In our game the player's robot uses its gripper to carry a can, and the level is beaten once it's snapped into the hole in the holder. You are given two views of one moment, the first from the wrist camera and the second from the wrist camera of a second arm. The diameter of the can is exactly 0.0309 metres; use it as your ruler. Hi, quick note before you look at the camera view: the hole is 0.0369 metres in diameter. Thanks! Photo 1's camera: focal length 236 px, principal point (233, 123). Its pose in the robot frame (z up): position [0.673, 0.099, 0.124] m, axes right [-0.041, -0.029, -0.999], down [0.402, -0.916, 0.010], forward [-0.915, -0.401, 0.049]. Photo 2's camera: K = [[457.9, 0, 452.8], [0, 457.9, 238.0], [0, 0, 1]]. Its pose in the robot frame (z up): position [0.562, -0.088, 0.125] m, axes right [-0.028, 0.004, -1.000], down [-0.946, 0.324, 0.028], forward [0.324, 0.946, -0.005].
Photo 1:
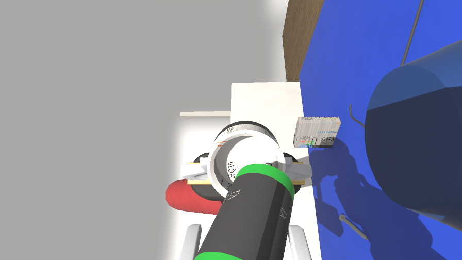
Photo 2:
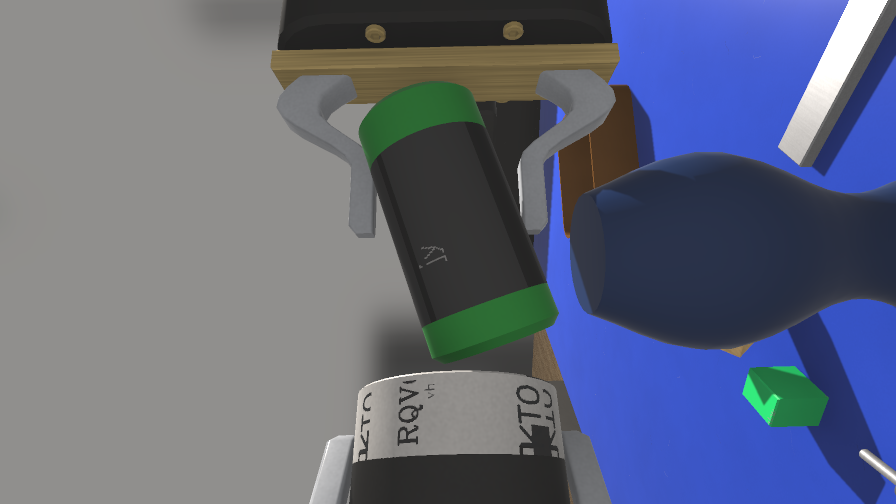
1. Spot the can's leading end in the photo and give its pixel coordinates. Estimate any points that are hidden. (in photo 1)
(265, 184)

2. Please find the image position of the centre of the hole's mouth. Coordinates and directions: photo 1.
(246, 168)

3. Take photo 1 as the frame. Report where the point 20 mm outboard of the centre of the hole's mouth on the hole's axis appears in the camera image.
(246, 185)

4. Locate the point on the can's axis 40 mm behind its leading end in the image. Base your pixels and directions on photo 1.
(240, 256)

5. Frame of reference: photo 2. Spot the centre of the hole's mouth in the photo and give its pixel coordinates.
(457, 394)

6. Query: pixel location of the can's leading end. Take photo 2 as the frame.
(498, 343)

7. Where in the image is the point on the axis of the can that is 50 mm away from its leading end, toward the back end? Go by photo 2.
(428, 151)

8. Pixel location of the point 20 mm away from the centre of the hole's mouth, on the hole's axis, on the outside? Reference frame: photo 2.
(455, 311)

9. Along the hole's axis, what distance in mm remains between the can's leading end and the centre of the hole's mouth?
10.1 mm

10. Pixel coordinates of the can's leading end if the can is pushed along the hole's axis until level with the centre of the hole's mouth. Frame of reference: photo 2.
(501, 388)

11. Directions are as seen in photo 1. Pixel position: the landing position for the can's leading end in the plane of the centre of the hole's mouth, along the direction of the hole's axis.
(263, 176)

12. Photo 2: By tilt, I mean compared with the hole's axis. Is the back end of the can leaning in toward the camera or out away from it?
toward

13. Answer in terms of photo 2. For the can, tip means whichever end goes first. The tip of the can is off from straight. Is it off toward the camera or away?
away

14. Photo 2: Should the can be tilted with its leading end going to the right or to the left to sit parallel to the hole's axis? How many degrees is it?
left, 17 deg

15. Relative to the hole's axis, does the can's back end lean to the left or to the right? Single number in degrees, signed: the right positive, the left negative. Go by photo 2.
-17

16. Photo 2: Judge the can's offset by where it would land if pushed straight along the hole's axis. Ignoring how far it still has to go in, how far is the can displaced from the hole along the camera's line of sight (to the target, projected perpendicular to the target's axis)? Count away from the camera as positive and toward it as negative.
-4.3 mm

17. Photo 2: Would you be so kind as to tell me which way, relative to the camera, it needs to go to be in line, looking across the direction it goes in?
Away from the camera

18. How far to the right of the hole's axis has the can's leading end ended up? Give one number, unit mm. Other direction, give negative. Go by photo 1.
9.1

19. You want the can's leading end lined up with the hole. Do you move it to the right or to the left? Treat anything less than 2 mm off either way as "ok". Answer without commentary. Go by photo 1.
left
